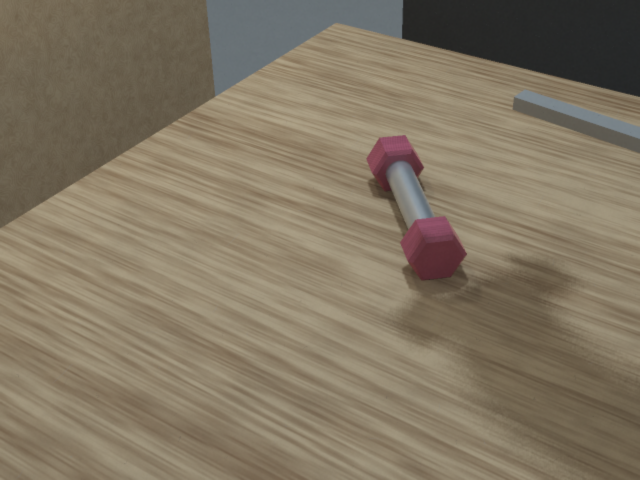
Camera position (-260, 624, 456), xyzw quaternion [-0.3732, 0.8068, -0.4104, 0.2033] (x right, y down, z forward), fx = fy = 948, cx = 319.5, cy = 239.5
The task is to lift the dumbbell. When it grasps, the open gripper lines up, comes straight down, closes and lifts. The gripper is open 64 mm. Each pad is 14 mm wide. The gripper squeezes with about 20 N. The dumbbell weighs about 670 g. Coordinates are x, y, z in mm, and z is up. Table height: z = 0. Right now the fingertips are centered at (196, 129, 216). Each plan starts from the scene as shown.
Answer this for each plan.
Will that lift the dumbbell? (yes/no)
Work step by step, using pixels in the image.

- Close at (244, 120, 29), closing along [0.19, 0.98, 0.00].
Open fingertips: (373, 173) and (435, 154)
Their height above the table: 29 mm
Way in: clear.
The fingers overlap it by 12 mm from their tips.
They meet a corner or a slope.
That's too steep for friction to hold.
Answer: no

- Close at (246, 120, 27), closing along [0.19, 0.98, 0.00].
Open fingertips: (372, 175) and (434, 155)
Their height above the table: 27 mm
Way in: clear.
The fingers overlap it by 14 mm from their tips.
They meet a corner or a slope.
That's too steep for friction to hold.
Answer: no

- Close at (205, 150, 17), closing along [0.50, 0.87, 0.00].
Open fingertips: (374, 211) and (448, 203)
Their height above the table: 17 mm
Way in: clear.
The fingers overlap it by 16 mm from their tips.
Width at the pads: 23 mm
Once gripped, the pads press on it head-on.
Weight: about 670 g
Center of mass: (412, 202), 1 mm horizontally from the middle of where it's gripped
The pads can hold that.
Answer: yes

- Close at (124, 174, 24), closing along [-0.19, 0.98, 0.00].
Open fingertips: (439, 274) and (484, 235)
Their height above the table: 24 mm
Way in: clear.
The fingers overlap it by 15 mm from their tips.
They meet a corner or a slope.
That's too steep for friction to hold.
Answer: no

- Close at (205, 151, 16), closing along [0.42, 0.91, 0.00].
Open fingertips: (373, 214) and (446, 202)
Their height above the table: 16 mm
Way in: clear.
The fingers overlap it by 16 mm from their tips.
Width at the pads: 24 mm
Once gripped, the pads press on it about 5° from head-on.
Weight: about 670 g
Center of mass: (412, 202), 1 mm horizontally from the middle of where it's gripped
The pads can hold that.
Answer: yes

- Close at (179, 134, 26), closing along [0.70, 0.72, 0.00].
Open fingertips: (408, 202) and (487, 204)
Their height above the table: 26 mm
Way in: a finger hits the dumbbell at (408, 193).
Answer: no

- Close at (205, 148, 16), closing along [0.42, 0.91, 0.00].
Open fingertips: (376, 213) and (449, 201)
Their height above the table: 16 mm
Way in: clear.
The fingers overlap it by 16 mm from their tips.
Width at the pads: 24 mm
Once gripped, the pads press on it about 5° from head-on.
Weight: about 670 g
Center of mass: (412, 202), 1 mm horizontally from the middle of where it's gripped
The pads can hold that.
Answer: yes

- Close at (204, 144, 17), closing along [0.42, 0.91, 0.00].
Open fingertips: (381, 211) and (453, 199)
Their height above the table: 17 mm
Way in: clear.
The fingers overlap it by 16 mm from their tips.
Width at the pads: 24 mm
Once gripped, the pads press on it head-on.
Weight: about 670 g
Center of mass: (412, 202), 1 mm horizontally from the middle of where it's gripped
The pads can hold that.
Answer: yes
